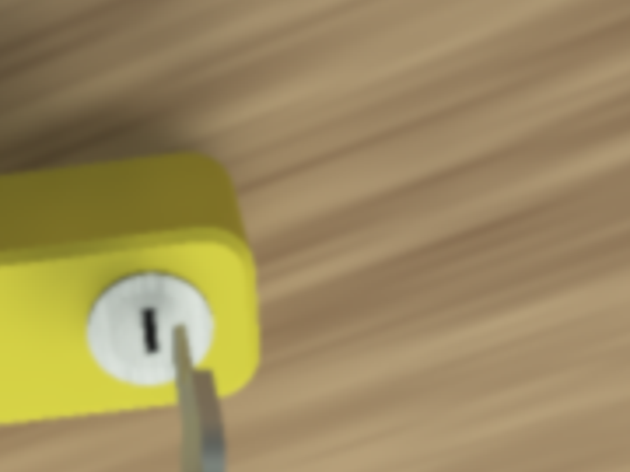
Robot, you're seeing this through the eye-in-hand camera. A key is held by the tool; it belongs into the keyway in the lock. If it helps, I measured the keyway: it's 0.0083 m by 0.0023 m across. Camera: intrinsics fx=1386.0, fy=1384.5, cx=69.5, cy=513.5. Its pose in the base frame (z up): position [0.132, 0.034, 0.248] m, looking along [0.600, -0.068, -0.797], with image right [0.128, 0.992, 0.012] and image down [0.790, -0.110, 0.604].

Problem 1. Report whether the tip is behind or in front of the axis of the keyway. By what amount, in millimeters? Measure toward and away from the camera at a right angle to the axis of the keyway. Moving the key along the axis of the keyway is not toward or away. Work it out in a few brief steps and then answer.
Tip at [177, 338], keyway at [150, 331]
Gap along the axis ≈ 5.2 mm
Pushed straight in, it lands at [174, 321]
Its miss has a component of 6.3 px toward the viewer
Scale that way ≈ 5.59 px/mm
Offset = 6.3 / 5.59 = 1.1 mm
Final answer: 1.1 mm in front
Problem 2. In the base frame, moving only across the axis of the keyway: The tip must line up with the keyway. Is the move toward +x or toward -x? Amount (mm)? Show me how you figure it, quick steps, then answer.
Move to the right ≈ -4.0 mm, along [-0.03, 1.00, 0.00]
Move away from the viewer ≈ 1.1 mm, along [1.00, 0.03, 0.00]
x: -4.0 × -0.03 + 1.1 × 1.0 = 1.2 mm
Final answer: 1.2 mm +x
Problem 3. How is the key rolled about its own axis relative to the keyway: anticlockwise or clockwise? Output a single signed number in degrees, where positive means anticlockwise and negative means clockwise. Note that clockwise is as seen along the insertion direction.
-7
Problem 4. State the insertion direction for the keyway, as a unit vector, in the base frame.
[0.00, 0.00, -1.00]
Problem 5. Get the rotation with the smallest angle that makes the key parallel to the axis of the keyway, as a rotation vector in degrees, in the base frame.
[0, 2, 0]
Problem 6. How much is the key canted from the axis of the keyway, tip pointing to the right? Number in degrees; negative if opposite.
0
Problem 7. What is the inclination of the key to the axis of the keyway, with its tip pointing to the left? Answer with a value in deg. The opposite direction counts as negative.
0
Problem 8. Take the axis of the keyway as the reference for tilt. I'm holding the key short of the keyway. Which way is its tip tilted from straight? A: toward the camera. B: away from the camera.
B
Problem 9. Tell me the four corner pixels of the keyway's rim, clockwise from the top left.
[140, 309], [154, 307], [159, 353], [145, 354]
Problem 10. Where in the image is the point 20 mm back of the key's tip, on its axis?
[187, 404]
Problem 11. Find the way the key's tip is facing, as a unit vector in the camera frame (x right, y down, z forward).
[-0.01, -0.57, 0.82]
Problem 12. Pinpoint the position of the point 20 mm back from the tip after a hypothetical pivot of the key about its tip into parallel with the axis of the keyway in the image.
[187, 409]
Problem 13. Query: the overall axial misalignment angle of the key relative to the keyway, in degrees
2
